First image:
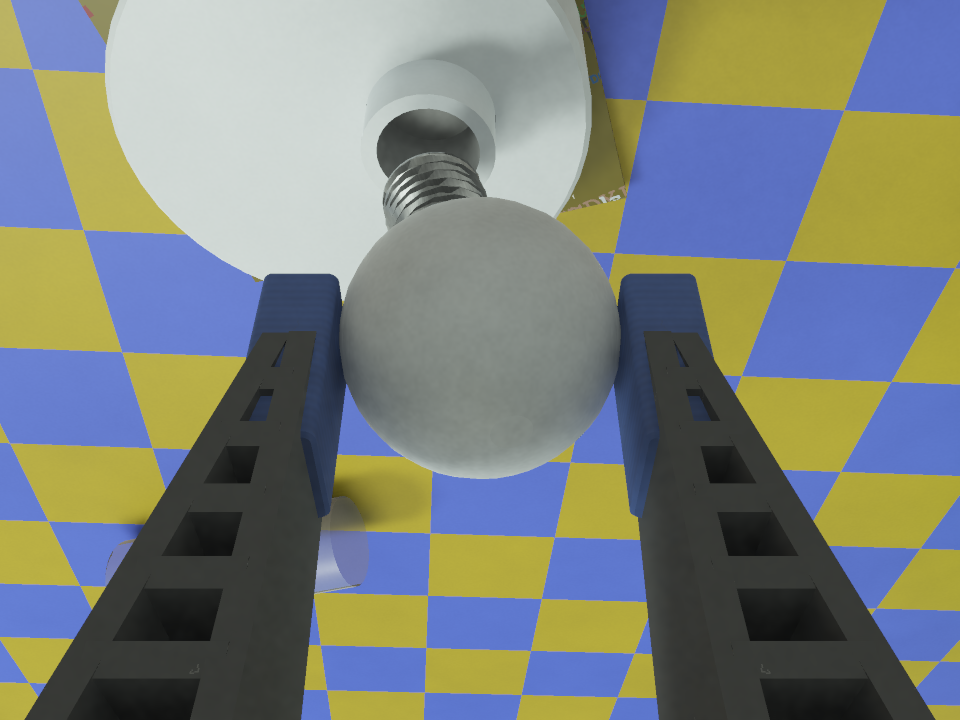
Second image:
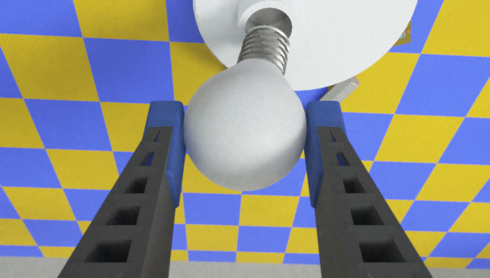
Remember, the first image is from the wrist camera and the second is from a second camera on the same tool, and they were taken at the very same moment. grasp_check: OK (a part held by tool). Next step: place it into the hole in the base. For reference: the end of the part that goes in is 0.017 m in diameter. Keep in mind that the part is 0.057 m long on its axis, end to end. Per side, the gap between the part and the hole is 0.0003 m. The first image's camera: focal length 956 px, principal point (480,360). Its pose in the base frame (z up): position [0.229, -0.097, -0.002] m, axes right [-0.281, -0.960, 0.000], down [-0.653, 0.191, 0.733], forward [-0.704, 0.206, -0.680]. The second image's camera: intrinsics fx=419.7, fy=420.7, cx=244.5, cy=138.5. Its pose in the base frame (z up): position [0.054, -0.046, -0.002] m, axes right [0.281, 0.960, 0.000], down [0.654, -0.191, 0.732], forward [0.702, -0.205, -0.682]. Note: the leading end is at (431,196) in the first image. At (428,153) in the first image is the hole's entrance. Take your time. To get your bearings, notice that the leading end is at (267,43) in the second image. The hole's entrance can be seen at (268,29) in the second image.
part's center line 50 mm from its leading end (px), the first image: (498,393)
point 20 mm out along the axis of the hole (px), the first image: (423,228)
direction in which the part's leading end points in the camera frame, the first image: [-0.20, -0.62, 0.76]
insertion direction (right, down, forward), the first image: [0.00, -0.73, 0.68]
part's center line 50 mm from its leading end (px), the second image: (236,160)
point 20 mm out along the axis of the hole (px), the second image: (270,61)
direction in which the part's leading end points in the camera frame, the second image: [0.20, -0.80, 0.56]
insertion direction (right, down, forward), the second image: [0.00, -0.73, 0.68]
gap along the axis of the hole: 10.4 mm
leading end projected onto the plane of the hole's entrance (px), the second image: (266,26)
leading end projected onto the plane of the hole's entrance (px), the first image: (433,158)
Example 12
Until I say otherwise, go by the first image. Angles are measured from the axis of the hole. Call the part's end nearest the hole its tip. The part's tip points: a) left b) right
a
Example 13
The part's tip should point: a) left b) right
b
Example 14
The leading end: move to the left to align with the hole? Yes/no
yes
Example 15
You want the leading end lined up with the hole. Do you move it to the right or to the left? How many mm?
left, 1.0 mm
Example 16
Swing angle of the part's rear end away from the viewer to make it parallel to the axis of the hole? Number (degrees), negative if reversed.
8.9
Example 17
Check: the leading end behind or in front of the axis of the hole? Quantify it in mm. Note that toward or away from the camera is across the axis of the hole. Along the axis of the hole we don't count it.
behind, 0.9 mm
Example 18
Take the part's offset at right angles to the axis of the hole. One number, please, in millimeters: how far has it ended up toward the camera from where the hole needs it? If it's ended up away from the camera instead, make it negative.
-0.9 mm
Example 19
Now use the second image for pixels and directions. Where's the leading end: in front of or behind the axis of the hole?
in front
